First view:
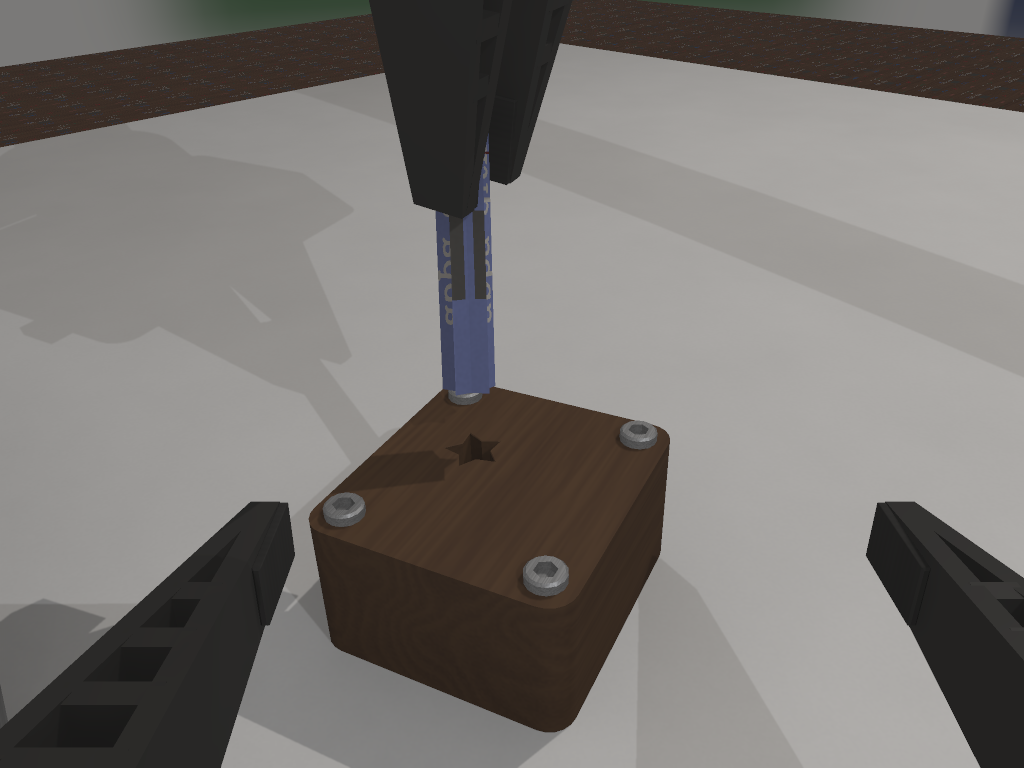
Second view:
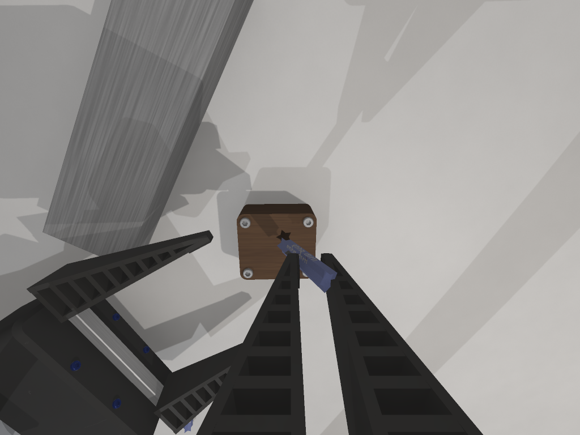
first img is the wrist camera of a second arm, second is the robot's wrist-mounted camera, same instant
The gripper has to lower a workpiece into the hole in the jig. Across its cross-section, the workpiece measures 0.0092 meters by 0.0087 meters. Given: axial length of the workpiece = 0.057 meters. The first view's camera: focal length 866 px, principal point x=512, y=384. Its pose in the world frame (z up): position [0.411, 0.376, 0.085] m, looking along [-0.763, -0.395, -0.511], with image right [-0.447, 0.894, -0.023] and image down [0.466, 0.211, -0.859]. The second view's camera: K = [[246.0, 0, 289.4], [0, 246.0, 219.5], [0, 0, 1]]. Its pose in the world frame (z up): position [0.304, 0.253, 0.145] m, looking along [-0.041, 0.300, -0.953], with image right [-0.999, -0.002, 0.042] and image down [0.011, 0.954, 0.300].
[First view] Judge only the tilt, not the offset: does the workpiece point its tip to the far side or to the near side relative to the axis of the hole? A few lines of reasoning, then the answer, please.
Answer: If it were straight, the workpiece would be seen about 59° from end-on
It's seen about 77° from end-on
Its rear end leans 77 - 59 = 18° to the far side, so its tip points to the near side
Final answer: Near side

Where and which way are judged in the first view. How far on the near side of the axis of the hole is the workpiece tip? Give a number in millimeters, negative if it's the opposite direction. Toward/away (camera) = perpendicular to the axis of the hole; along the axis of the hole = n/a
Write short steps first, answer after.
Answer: The first view: tip at x=470, y=389, hole at x=473, y=449
The second view: tip at x=284, y=244, hole at x=284, y=237
Let g be the gap along the axis, d the offset away from the first view's camera, and s the offset to the right in the first view
s ≈ 0.0 mm
In the first view it looks 10.3 mm out along the axis: 0.82 g + 0.57 d = 10.3
In the second view it looks -0.1 mm across the axis (right is positive): 0.88 d + 0.47 s = -0.1
Solving: g = 12.6 mm, d = -0.1 mm
Final answer: 0.1

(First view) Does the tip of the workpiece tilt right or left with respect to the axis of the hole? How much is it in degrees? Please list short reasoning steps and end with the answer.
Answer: Tip at x=470, y=389
20 mm back along its center line: x=466, y=272
If it were straight, that would be at x=464, y=282
The difference has a component of 2.7 px right
At about 6.14 px/mm, that's 2.7 / 6.14 = 0.4 mm
Its rear end leans asin(0.4 / 20) = 1° that way, so its tip points left
Final answer: Left, 1°
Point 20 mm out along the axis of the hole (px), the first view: x=468, y=351
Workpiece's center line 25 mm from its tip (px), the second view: x=298, y=256
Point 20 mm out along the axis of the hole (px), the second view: x=284, y=249
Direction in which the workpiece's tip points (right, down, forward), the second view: [-0.31, -0.15, 0.94]
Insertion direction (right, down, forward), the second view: [-0.04, -0.30, 0.95]
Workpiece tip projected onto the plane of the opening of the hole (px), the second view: x=284, y=237
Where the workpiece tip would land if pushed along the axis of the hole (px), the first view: x=473, y=449

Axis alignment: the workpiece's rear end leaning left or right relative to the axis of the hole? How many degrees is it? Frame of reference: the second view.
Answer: Right, 16°

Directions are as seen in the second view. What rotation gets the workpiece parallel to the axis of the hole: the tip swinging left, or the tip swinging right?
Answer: Right
